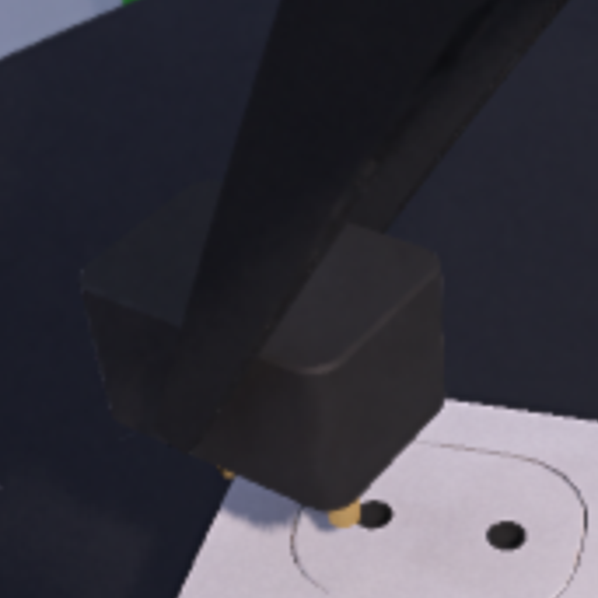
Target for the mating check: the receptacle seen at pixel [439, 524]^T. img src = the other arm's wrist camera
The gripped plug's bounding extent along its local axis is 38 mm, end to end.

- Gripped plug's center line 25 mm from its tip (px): [267, 352]
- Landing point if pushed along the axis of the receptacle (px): [292, 521]
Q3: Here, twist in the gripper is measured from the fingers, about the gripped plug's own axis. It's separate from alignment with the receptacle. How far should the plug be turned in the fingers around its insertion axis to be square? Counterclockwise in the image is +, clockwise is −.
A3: 3.9°
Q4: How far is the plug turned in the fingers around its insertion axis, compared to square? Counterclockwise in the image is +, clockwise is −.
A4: -3.9°
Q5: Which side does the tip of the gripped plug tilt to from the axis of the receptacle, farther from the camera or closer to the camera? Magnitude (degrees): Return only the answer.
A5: 0.0°
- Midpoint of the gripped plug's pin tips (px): [288, 493]
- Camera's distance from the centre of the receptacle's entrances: 19.8 cm
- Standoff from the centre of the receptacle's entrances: 5.6 mm
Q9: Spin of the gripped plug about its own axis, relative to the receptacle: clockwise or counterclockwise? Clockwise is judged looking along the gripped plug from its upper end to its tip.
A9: Clockwise
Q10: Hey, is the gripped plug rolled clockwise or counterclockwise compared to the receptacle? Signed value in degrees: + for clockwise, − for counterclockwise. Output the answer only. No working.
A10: 18.7
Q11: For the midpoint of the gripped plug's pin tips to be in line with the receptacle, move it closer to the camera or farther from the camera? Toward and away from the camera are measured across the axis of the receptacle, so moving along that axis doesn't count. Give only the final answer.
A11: Closer
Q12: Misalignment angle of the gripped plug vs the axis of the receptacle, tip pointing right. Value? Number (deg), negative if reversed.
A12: 0.0
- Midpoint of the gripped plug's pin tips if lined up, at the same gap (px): [438, 496]
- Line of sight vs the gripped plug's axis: 45.5°
